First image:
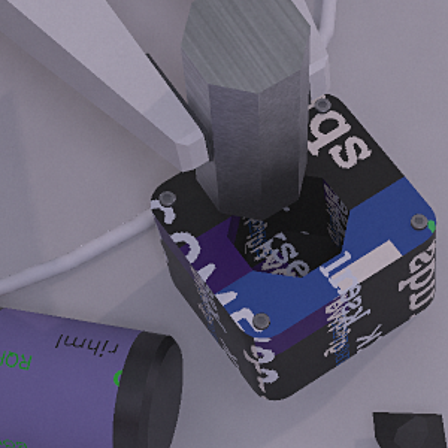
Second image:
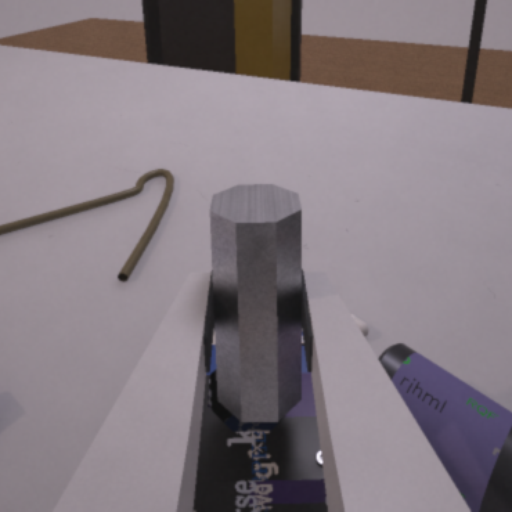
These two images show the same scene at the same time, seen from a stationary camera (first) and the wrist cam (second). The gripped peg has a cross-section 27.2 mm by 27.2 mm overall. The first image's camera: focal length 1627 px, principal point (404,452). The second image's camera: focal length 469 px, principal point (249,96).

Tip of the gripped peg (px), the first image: (252,170)
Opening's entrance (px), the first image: (288,223)
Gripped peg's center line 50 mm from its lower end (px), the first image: (247,73)
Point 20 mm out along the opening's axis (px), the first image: (282,184)
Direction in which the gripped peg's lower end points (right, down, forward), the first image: [-0.07, 0.29, 0.96]
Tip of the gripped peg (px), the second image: (259,386)
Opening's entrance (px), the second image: (251,388)
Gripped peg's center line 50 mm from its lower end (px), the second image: (256,251)
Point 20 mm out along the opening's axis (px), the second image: (250,347)
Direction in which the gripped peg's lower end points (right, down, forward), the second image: [0.02, 0.98, 0.21]
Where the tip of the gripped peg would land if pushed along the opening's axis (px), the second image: (259,417)
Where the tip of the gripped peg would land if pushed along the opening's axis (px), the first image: (257,200)

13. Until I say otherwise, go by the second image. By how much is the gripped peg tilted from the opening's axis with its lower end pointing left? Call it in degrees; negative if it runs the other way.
0

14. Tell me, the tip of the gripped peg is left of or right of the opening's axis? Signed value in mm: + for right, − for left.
2.9

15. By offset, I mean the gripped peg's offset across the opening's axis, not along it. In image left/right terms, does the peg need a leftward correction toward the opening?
Yes

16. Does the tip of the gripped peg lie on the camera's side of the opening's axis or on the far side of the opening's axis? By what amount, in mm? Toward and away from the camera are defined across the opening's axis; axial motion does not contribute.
Camera's side, 11.1 mm

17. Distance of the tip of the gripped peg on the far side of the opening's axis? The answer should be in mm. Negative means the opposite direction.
-11.1

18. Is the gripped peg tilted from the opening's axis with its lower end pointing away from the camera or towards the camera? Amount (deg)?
Towards, 7°

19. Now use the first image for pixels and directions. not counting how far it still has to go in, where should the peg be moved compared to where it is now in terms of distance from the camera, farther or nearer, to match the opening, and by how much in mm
nearer, 8.8 mm

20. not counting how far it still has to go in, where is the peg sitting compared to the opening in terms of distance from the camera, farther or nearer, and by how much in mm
farther, 8.8 mm

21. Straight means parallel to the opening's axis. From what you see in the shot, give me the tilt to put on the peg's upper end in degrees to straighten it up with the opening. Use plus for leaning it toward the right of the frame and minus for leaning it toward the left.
-3°

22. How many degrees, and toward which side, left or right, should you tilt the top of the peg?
3 degrees, left
